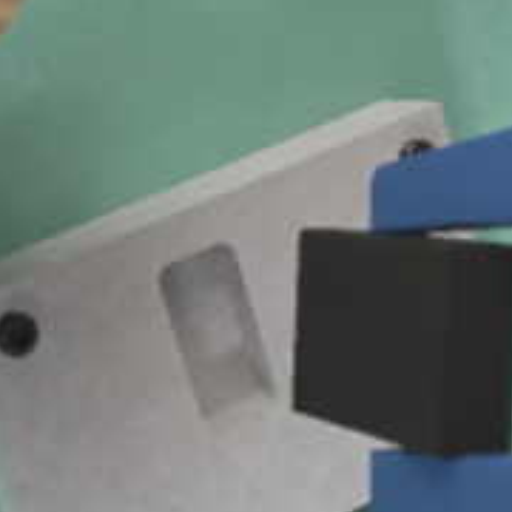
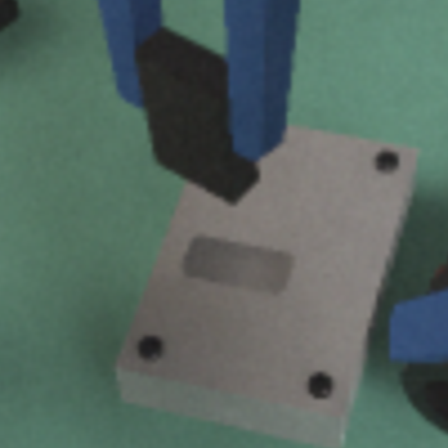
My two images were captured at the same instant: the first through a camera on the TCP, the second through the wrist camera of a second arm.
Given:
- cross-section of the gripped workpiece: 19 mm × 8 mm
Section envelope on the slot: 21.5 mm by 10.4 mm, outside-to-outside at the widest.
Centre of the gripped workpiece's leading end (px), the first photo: [328, 320]
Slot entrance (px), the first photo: [219, 338]
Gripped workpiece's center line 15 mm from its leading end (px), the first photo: [409, 337]
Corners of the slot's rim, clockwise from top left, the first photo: [154, 270], [231, 237], [280, 402], [207, 437]
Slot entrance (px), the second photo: [237, 264]
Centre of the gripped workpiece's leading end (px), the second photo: [206, 169]
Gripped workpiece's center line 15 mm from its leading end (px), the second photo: [198, 110]
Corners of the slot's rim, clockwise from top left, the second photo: [193, 233], [296, 254], [283, 296], [177, 274]
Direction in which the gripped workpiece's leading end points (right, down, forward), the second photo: [0.09, 0.49, 0.87]
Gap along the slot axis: 0.024 m
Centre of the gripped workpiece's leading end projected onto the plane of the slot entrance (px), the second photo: [214, 252]
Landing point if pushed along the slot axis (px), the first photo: [219, 290]

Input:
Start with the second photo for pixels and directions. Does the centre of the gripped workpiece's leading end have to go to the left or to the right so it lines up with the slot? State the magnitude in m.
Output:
0.004 m right

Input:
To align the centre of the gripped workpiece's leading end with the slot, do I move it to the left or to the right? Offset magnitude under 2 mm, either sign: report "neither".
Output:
Right

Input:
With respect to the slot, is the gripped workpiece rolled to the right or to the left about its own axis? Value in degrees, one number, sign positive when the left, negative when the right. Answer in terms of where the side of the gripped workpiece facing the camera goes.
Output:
22

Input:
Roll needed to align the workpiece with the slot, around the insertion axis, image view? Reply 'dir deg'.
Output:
ccw 22

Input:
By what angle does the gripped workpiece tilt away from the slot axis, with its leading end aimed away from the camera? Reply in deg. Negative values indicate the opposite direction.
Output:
-1

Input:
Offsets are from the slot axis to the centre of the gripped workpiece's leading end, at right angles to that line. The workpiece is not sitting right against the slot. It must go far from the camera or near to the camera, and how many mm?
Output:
Near to the camera, by 4 mm.

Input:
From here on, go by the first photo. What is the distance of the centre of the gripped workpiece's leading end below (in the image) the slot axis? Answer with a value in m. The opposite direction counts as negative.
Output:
-0.005

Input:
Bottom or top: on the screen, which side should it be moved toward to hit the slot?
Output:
bottom

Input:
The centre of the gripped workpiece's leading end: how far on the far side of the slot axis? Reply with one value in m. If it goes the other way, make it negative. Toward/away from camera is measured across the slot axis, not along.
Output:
-0.002

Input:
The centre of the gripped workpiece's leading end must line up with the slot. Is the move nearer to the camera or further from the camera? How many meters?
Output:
0.002 m further
